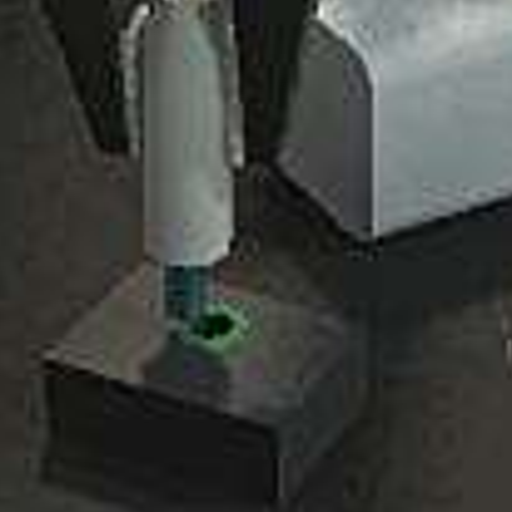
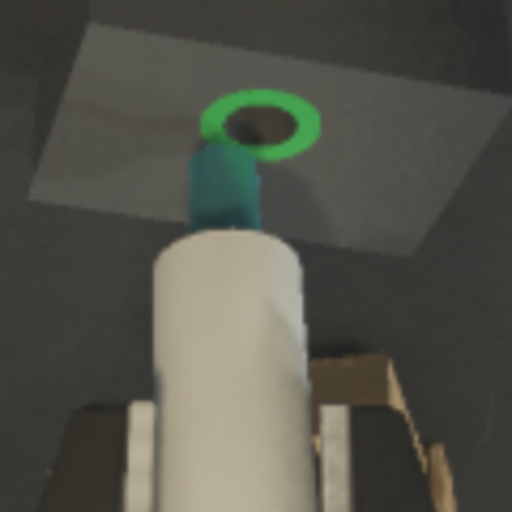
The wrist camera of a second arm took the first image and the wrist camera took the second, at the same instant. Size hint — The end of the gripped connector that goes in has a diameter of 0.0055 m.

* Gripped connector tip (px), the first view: (185,314)
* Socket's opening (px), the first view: (211,325)
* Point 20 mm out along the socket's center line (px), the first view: (206,200)
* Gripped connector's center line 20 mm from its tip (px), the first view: (187,185)
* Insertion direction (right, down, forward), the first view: [-0.03, 0.88, 0.47]
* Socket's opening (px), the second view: (260,125)
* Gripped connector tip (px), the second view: (222,156)
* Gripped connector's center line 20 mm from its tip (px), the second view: (231,374)
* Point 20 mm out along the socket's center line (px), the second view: (262,345)
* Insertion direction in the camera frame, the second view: [-0.01, -0.75, 0.66]
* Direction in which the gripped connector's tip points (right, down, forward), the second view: [-0.05, -0.73, 0.68]
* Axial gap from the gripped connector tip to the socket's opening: 2 mm
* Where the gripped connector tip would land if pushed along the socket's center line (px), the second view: (222,134)
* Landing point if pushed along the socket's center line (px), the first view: (186,328)
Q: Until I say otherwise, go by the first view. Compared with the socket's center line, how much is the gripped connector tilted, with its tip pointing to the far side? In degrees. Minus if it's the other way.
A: -2
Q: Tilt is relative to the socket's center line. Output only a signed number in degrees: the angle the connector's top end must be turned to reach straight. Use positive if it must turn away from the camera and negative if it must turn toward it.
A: -2
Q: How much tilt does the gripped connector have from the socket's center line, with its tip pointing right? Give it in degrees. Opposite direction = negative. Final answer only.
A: -3
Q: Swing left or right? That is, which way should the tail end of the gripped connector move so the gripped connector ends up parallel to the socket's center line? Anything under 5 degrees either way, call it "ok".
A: ok
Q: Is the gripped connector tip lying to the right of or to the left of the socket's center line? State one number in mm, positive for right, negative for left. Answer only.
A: -3
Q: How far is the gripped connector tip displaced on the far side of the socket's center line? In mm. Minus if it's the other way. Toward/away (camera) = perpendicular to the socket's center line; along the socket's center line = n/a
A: 0
